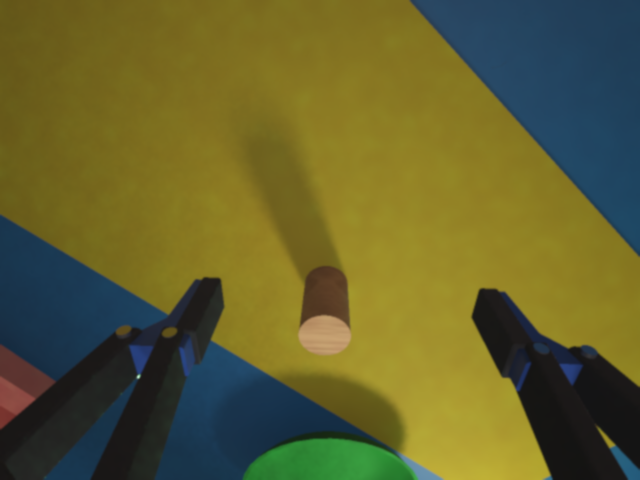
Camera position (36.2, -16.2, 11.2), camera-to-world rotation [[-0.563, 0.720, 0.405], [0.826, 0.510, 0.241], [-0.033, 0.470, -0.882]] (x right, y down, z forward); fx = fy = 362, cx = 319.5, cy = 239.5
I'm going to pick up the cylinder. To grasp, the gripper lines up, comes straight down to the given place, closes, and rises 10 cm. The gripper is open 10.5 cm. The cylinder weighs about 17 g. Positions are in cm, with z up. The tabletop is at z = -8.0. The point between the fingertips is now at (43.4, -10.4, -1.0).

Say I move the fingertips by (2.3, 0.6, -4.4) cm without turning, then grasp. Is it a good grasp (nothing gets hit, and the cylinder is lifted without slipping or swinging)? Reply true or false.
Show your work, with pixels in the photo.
Open fingertips: (235, 278) and (424, 286)
Their height above the table: 2.6 cm
Way in: clear.
The fingers overlap it by 2.2 cm from their tips.
They meet a corner or a slope.
That's too steep for friction to hold.
Answer: false

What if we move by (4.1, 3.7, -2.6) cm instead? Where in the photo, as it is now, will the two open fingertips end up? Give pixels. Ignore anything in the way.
(261, 346) and (451, 354)

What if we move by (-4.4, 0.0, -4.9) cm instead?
(290, 174) and (506, 182)

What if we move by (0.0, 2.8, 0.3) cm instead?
(279, 327) and (523, 337)

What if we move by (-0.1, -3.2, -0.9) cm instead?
(161, 241) and (412, 250)
